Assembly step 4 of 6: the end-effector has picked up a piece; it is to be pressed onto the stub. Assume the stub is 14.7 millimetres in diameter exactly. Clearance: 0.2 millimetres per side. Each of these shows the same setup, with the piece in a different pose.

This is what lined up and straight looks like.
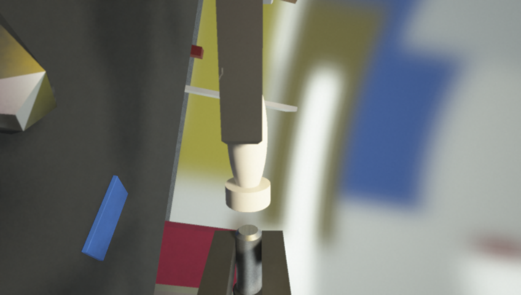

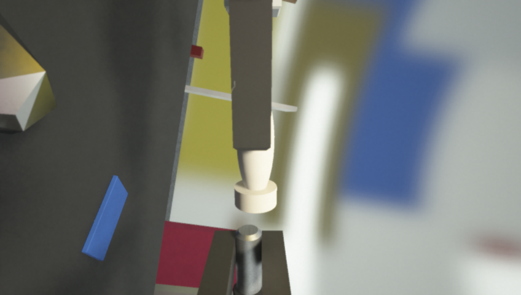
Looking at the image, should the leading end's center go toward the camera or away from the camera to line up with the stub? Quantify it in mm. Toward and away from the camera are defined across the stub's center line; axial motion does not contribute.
8 mm toward
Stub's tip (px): (248, 229)
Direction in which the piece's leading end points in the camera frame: [0.00, 0.96, 0.26]
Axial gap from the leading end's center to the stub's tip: 12 mm

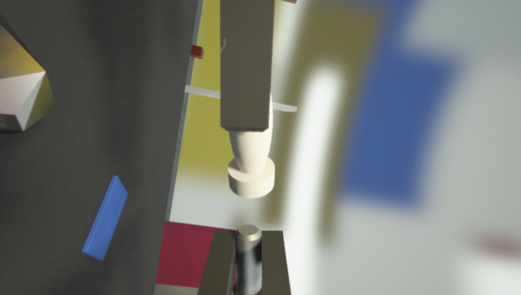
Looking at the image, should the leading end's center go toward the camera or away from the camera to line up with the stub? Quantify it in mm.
1 mm toward
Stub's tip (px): (248, 229)
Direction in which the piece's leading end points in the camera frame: [0.00, 0.83, 0.56]
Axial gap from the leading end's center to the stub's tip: 28 mm

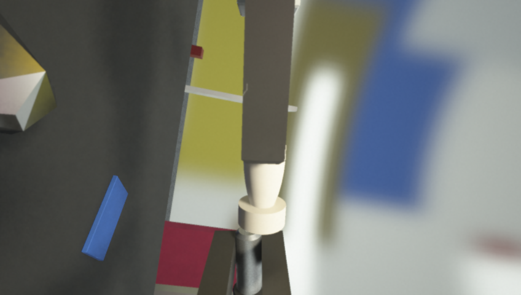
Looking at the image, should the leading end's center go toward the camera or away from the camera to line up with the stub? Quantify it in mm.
9 mm away
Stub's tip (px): (248, 229)
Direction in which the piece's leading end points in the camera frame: [-0.04, 0.97, 0.23]
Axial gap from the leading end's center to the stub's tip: 10 mm

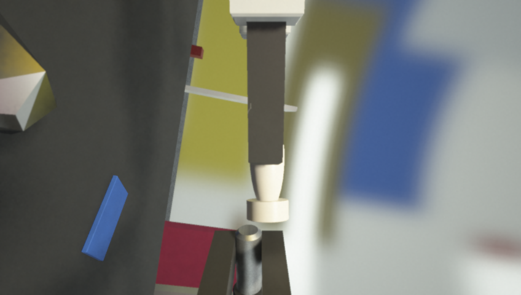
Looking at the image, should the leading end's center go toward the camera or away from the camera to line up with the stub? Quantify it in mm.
4 mm toward
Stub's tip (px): (248, 229)
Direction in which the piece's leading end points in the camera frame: [0.01, 1.00, -0.10]
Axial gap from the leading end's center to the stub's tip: 4 mm

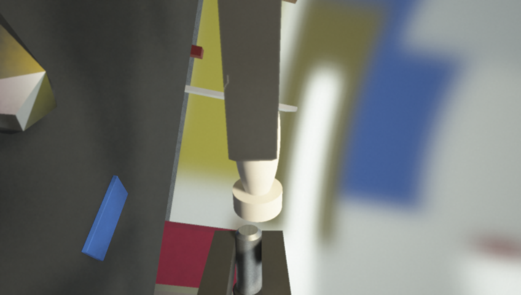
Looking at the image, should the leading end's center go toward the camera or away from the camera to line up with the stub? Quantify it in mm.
11 mm away
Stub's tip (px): (248, 229)
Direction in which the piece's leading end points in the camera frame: [0.01, 0.89, 0.46]
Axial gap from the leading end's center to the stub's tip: 20 mm
